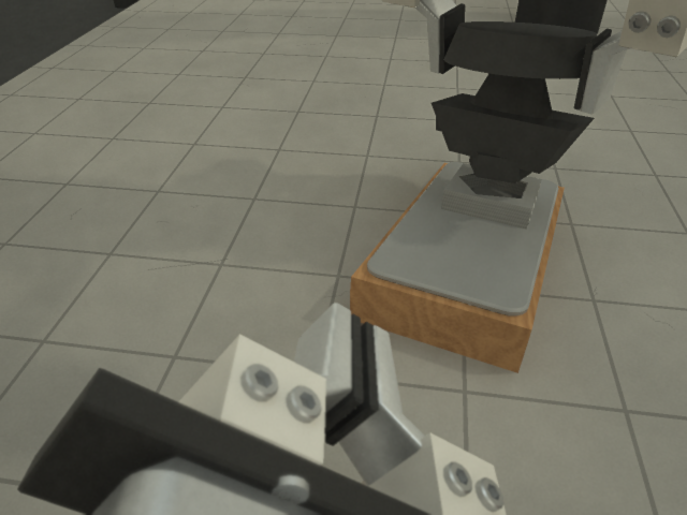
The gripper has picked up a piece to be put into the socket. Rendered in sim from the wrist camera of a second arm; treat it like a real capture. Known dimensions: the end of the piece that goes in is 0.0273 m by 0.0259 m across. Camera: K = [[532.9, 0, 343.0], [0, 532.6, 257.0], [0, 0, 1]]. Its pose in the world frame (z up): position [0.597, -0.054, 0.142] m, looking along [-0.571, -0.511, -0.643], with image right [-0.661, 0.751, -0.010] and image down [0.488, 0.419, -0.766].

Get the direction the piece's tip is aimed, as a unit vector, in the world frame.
[0.17, 0.09, -0.98]
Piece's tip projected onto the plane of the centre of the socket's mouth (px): x=496, y=181
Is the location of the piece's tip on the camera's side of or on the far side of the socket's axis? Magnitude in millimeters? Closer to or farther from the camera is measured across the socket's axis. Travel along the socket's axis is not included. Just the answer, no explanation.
Far side, 3 mm
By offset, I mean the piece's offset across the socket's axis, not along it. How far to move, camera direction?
3 mm toward the camera.
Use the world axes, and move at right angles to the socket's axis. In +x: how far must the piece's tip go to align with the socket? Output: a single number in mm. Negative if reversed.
3
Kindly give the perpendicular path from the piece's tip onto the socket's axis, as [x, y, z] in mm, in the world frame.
[3.3, 0.9, 0.6]
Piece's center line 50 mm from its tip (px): x=522, y=47
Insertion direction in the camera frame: [-0.06, 0.85, 0.52]
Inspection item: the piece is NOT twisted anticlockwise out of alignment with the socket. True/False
True
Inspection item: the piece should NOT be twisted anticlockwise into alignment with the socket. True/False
False
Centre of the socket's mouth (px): x=494, y=184
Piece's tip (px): x=498, y=171
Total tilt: 3 deg
